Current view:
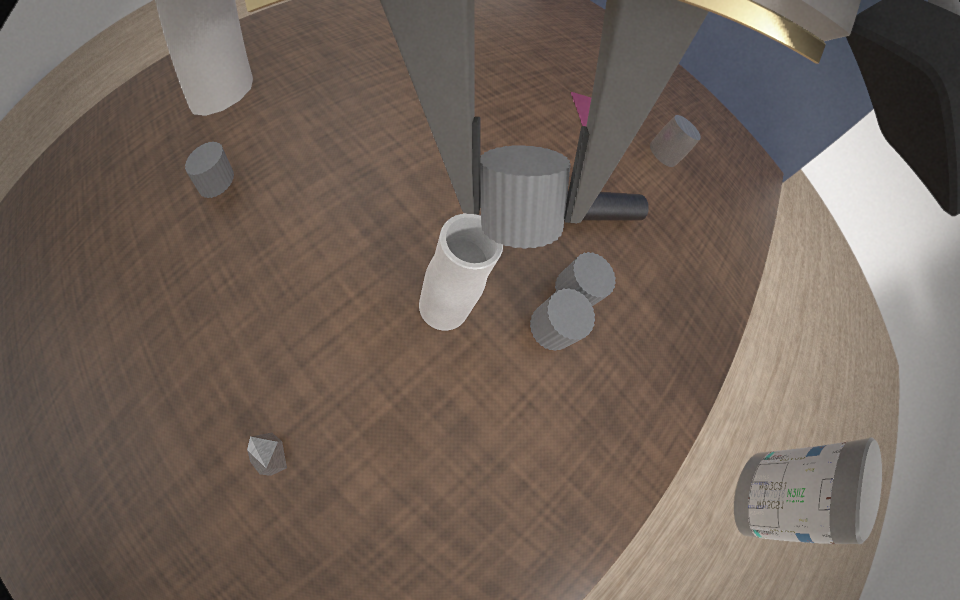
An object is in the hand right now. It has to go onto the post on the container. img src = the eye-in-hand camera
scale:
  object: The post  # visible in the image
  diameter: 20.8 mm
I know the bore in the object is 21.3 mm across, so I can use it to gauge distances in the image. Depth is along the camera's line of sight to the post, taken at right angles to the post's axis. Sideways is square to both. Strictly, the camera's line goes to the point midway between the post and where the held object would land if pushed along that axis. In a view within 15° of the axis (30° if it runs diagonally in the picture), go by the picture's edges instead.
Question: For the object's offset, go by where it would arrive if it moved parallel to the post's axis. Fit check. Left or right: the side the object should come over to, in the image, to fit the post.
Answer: Left
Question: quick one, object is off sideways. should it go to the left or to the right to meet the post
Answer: to the left
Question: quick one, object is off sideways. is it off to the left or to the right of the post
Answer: to the right
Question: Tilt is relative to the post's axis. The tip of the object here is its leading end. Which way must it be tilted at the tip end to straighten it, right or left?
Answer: left
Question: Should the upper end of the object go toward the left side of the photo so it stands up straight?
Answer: No
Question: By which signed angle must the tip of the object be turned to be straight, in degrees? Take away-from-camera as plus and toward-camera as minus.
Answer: +19°
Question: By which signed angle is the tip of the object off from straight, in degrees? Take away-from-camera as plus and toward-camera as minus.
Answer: -19°
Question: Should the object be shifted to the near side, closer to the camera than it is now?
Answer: Yes
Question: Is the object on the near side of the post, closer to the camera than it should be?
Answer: No
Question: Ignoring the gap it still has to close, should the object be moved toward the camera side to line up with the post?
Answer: Yes
